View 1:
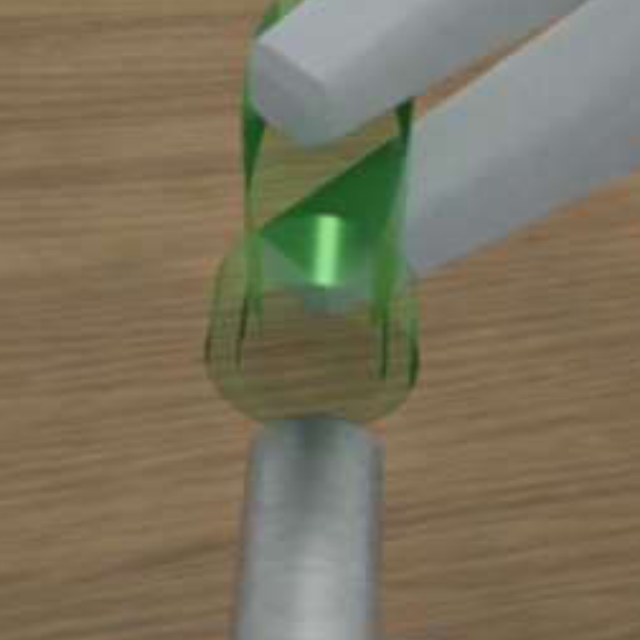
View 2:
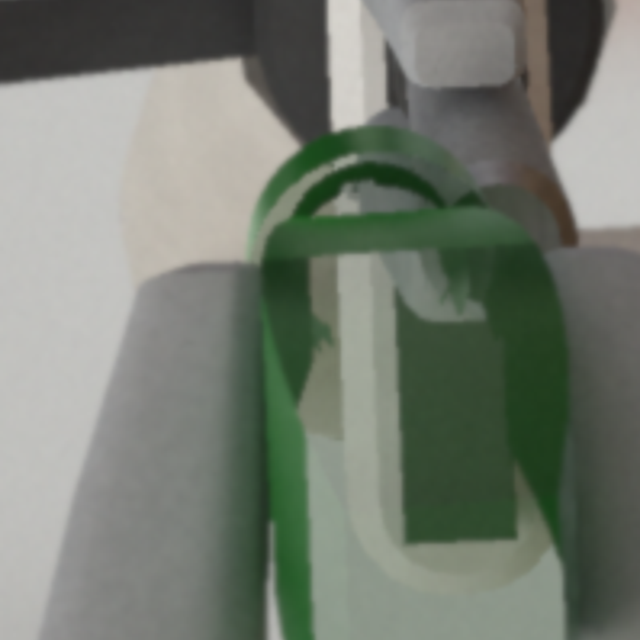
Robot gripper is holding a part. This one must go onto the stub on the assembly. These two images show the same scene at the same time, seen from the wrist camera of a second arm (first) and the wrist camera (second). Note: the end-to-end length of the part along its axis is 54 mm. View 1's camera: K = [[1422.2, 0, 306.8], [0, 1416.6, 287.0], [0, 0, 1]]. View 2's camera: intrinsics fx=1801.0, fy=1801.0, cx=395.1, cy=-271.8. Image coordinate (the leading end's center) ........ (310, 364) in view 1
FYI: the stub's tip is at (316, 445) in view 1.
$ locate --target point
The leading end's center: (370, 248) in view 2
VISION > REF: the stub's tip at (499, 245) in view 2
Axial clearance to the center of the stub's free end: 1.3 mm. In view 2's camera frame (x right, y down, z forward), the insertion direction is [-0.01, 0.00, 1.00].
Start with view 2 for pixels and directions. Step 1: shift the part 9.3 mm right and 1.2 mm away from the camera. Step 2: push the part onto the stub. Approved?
No. Tilt the part's back end 4° left, pivoting on its leading end. Then make that move, and guide it straight on.
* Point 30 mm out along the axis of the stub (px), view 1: (331, 211)
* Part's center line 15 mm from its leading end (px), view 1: (320, 248)
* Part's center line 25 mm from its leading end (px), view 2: (399, 371)
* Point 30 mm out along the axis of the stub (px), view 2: (534, 398)
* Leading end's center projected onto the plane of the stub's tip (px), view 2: (371, 243)
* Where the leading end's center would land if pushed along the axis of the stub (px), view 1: (310, 376)

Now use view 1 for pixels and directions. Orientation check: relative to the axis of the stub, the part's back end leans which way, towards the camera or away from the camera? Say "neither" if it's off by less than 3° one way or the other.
Away
